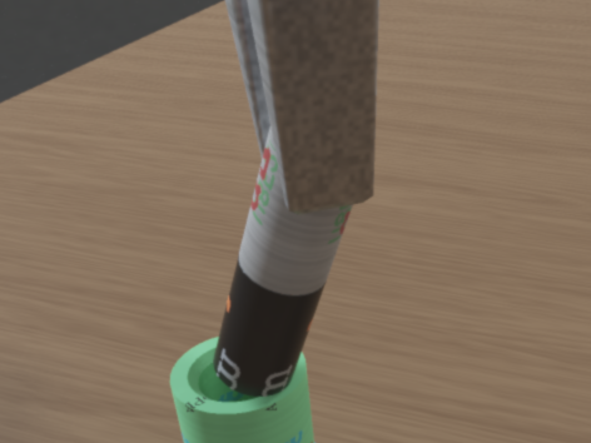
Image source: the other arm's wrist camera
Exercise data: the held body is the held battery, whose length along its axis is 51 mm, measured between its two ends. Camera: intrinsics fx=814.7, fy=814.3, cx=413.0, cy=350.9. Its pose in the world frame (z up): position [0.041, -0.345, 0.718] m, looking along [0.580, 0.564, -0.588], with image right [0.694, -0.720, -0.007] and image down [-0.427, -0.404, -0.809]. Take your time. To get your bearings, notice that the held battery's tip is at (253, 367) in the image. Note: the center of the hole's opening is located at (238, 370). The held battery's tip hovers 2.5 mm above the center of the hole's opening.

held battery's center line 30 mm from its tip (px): (291, 238)
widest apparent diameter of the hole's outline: 84 px
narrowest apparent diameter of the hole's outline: 49 px
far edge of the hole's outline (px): (235, 347)
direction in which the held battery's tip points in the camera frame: [-0.33, 0.67, 0.66]
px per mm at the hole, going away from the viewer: 3.2
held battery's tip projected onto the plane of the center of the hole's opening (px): (255, 378)
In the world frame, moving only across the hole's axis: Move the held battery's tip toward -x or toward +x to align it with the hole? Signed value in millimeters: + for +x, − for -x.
-0.6
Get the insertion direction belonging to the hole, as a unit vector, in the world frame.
[0.00, 0.00, -1.00]
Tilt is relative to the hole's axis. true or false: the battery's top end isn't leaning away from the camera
true
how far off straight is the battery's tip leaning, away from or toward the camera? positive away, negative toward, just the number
+13°
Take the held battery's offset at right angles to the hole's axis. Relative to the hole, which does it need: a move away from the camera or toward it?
away
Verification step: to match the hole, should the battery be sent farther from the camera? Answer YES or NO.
YES
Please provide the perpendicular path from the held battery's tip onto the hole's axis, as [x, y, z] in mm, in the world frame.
[-0.6, 4.1, 0.0]
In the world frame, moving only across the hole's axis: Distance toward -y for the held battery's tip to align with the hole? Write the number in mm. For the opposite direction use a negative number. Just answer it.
-4.1
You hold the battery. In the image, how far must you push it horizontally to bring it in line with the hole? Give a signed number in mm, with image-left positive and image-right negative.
+2.6 mm
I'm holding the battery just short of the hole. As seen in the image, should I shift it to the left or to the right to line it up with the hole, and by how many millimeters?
To the left, 2.6 mm
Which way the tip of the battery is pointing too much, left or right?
It points too much to the left.
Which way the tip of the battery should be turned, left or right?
It should be turned to the right.
